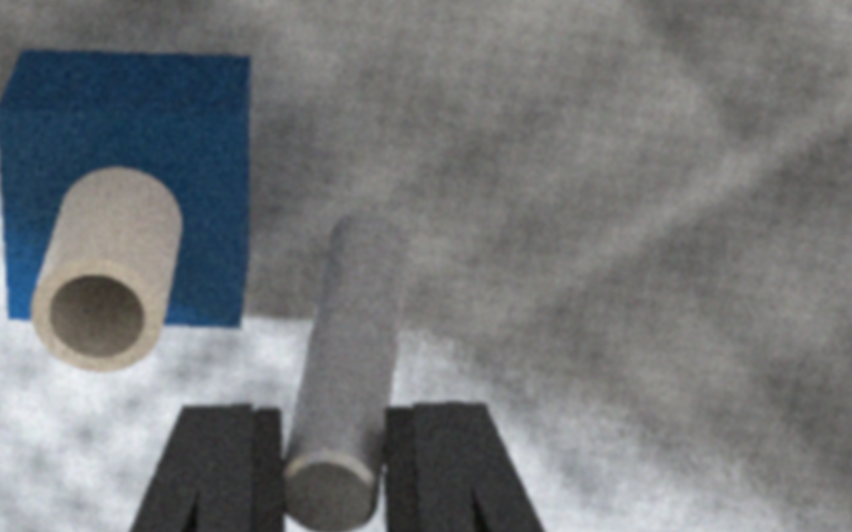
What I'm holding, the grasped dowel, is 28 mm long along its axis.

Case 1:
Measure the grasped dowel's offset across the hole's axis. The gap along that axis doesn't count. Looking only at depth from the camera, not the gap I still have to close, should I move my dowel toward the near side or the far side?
Toward the far side.

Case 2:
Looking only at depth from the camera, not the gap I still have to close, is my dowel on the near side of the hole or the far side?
It's on the near side.

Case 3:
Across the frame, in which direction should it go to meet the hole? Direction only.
left

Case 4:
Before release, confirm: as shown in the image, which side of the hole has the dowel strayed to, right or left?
Right

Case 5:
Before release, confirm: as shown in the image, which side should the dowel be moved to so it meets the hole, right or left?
Left

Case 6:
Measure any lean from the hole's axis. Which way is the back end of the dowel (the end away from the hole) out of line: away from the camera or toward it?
Toward it

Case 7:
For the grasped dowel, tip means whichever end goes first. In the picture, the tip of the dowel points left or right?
right
